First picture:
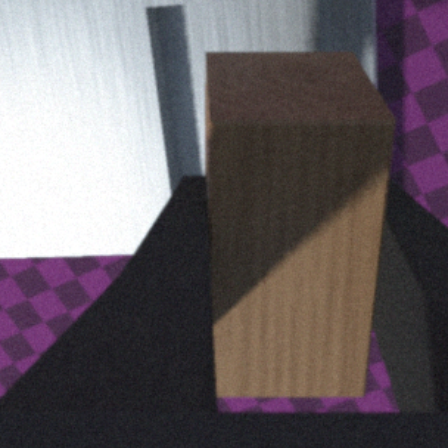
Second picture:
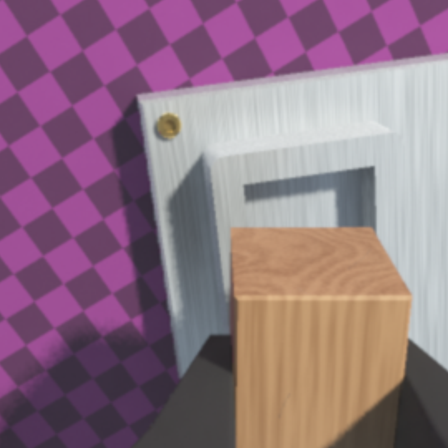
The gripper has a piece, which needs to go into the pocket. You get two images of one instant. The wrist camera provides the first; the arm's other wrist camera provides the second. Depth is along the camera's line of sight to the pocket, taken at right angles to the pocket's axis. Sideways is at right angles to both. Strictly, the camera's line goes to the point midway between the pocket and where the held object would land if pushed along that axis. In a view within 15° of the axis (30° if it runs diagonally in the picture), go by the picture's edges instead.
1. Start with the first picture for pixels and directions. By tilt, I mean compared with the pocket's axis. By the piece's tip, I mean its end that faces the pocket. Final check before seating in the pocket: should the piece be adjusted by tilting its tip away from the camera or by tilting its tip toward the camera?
It should be adjusted by tilting its tip 2° toward the camera.
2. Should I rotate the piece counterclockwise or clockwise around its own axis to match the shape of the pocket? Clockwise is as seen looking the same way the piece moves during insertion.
counterclockwise
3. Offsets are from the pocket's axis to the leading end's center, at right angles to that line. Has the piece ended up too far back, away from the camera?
No
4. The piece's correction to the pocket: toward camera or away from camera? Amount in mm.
Away from camera, 2 mm.
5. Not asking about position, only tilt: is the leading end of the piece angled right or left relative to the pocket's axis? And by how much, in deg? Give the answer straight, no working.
7° left
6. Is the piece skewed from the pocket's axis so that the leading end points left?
yes
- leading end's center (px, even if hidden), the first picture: x=273, y=175
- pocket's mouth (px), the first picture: x=225, y=117
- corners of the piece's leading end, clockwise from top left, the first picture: x=208, y=53, x=349, y=53, x=330, y=282, x=206, y=282
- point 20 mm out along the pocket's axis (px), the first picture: x=215, y=158
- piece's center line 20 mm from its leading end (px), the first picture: x=285, y=232
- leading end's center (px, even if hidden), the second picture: x=295, y=345
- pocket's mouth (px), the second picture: x=316, y=285
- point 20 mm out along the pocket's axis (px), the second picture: x=342, y=322
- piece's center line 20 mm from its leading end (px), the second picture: x=307, y=401
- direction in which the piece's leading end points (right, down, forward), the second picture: [0.00, -0.41, 0.91]
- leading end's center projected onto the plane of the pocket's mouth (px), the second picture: x=266, y=290
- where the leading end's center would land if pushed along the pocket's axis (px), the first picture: x=278, y=116
